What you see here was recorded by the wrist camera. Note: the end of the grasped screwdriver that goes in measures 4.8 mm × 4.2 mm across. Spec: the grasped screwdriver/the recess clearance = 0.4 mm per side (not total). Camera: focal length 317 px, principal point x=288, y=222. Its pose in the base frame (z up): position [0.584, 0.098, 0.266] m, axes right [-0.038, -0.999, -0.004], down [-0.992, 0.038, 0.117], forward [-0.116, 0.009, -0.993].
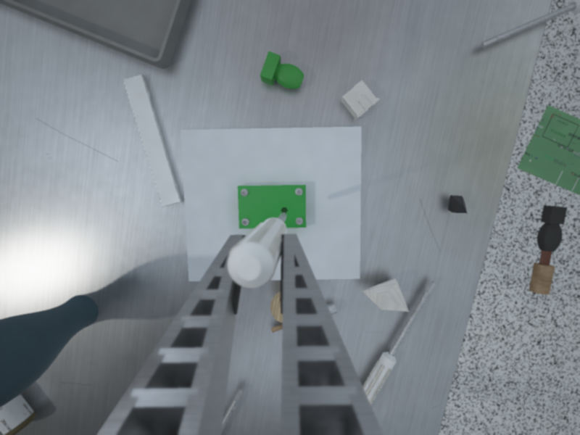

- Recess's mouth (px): x=284, y=210
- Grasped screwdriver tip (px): x=283, y=215
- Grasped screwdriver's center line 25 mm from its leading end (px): x=281, y=219
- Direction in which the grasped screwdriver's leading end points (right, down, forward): [0.05, -0.12, 0.99]
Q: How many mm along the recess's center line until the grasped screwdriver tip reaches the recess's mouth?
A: Unclear when looking along the axis: about 9 to 36 mm. A look from the side would settle it.
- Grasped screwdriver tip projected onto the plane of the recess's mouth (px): x=284, y=212
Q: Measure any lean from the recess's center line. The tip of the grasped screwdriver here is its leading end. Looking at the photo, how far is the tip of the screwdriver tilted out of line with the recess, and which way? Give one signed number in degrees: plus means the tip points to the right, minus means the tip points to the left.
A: 3°
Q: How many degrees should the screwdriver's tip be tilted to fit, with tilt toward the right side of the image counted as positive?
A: -3°
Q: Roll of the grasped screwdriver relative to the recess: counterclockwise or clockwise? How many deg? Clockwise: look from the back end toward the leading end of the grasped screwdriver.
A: Unclear from this view: somewhere between 3° clockwise and 35° counterclockwise. I'd look again from closer, or from another side.
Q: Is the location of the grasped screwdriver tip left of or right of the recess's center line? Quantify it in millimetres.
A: 0.1 mm right
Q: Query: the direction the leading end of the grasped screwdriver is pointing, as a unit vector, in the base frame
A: [0.00, -0.04, -1.00]
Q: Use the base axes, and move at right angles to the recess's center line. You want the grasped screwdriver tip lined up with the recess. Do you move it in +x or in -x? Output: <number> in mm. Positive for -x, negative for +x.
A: -1.6
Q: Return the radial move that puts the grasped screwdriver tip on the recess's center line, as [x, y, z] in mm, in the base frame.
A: [1.6, 0.0, 0.0]
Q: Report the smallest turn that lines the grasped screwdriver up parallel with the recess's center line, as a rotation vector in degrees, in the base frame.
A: [3, 0, 0]
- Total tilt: 3°
